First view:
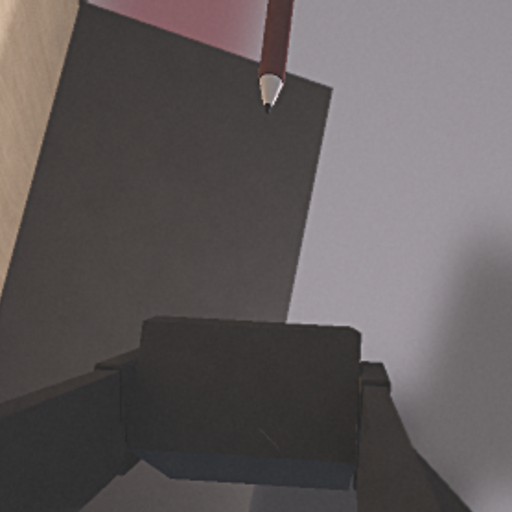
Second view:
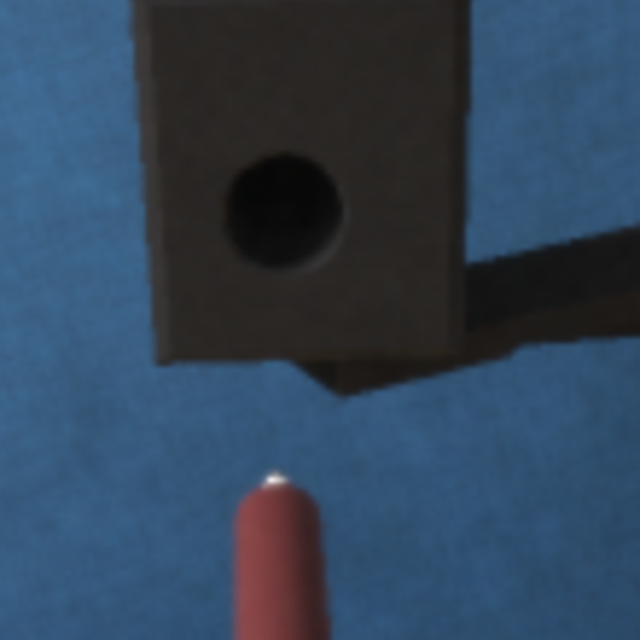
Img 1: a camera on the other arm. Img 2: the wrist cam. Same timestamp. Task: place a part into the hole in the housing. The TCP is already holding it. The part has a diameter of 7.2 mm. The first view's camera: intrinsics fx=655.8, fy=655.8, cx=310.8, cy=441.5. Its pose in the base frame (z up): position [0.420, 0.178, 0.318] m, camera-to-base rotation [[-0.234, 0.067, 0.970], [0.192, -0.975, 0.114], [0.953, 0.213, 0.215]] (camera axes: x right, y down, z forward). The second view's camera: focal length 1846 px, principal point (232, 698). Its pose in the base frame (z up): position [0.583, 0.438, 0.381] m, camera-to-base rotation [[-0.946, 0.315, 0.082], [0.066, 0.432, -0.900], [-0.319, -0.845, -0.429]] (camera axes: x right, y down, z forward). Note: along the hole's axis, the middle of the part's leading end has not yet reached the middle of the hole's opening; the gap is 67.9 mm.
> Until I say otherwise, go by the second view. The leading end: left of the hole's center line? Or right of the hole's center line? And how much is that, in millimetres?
0.7 mm left
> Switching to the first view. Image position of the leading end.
(267, 113)
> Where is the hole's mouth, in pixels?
(247, 352)
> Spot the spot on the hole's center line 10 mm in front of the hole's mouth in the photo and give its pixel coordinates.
(251, 314)
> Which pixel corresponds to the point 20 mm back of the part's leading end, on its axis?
(275, 48)
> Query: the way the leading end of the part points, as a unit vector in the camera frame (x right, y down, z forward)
[-0.10, 0.98, -0.19]
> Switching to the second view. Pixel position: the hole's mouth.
(284, 215)
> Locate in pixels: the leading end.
(276, 475)
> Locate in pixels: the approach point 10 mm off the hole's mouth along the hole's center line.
(284, 244)
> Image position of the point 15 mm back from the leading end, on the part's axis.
(280, 551)
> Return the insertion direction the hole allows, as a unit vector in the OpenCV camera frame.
[0.02, -0.55, 0.84]
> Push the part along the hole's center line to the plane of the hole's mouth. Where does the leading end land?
(278, 224)
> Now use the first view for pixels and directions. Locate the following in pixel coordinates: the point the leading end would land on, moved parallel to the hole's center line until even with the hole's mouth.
(243, 353)
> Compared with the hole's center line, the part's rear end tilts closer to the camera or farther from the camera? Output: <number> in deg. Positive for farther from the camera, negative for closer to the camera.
-1.5
